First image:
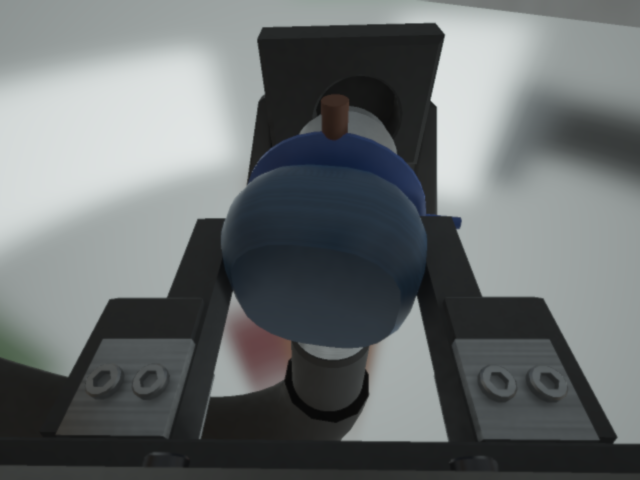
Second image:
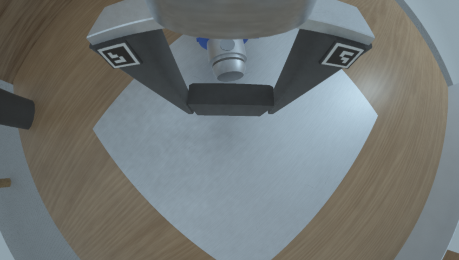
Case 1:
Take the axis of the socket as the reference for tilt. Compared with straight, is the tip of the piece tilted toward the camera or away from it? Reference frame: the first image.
The tip is tilted 2° away from the camera.
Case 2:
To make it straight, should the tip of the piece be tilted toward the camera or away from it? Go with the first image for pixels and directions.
The tip should be tilted 2° toward the camera.
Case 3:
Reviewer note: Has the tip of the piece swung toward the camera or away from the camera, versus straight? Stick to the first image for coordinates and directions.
The tip has swung 2° away from the camera.
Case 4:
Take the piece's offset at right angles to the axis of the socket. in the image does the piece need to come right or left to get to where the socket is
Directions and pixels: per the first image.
right
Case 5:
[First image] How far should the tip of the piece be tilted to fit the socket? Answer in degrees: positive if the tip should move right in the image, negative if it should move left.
-9°
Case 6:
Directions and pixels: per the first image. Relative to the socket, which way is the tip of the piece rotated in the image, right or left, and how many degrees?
Right, 9 degrees
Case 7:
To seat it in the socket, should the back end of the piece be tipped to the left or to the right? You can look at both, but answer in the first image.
right
